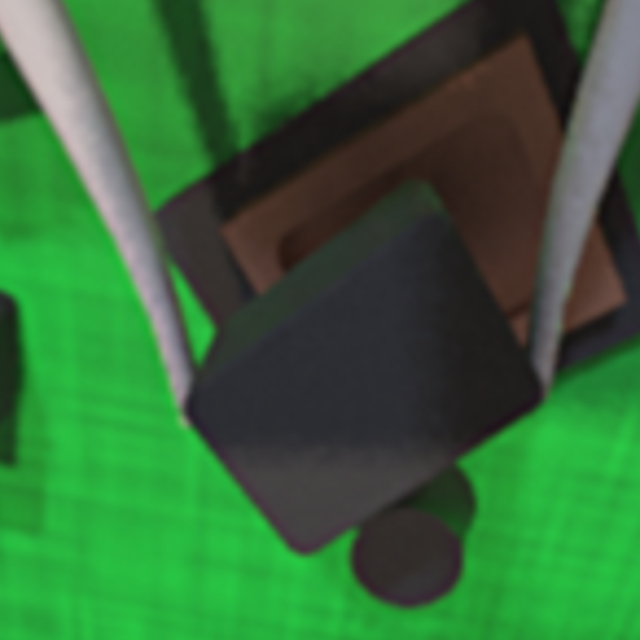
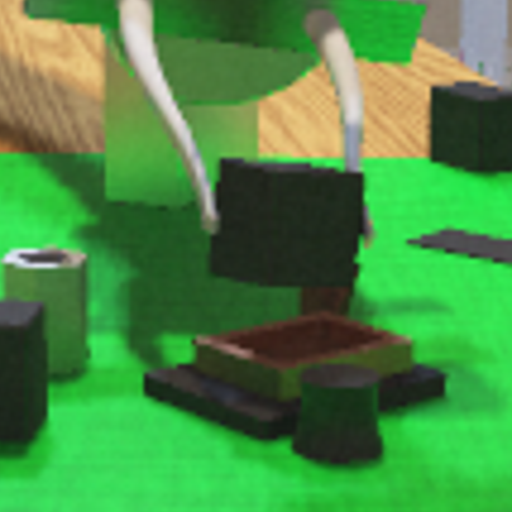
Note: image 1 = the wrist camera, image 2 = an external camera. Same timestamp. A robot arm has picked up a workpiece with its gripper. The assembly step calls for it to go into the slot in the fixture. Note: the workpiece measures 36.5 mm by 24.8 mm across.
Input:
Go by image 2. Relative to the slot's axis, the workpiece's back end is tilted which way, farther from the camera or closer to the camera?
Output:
Farther
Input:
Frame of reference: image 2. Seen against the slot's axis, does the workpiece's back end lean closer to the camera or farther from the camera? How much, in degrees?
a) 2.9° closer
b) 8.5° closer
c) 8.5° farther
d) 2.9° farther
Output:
c
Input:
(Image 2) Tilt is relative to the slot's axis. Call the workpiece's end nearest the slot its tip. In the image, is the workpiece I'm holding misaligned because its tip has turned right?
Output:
No
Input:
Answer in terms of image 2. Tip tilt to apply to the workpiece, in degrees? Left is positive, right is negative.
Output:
-5.6°
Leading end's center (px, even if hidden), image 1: (359, 334)
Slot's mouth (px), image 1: (422, 265)
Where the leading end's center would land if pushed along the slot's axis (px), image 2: (280, 344)
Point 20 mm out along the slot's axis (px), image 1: (413, 311)
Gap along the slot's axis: 18.4 mm
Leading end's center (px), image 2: (281, 281)
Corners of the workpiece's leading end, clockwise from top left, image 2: (206, 274), (294, 274), (353, 288), (266, 288)
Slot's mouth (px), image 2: (304, 339)
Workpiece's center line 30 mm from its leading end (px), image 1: (362, 398)
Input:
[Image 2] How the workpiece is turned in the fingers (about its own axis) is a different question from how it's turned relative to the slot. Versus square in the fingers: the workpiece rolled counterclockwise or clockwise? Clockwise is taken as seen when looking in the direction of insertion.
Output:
Counterclockwise
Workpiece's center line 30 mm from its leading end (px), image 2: (292, 173)
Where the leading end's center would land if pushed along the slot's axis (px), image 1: (372, 290)
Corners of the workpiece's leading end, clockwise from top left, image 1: (211, 337), (419, 178), (507, 331), (308, 467)
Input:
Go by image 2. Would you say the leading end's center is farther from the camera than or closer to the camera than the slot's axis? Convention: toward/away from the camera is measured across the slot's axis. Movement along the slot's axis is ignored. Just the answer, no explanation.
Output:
Closer
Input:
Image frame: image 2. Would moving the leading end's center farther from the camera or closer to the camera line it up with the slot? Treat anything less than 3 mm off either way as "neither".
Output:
Farther
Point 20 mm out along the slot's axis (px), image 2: (305, 271)
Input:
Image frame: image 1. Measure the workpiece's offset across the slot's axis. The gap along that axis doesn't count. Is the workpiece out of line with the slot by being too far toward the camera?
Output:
No
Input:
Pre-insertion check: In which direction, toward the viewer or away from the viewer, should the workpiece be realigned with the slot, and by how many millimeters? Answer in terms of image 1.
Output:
Toward the viewer, 5.6 mm
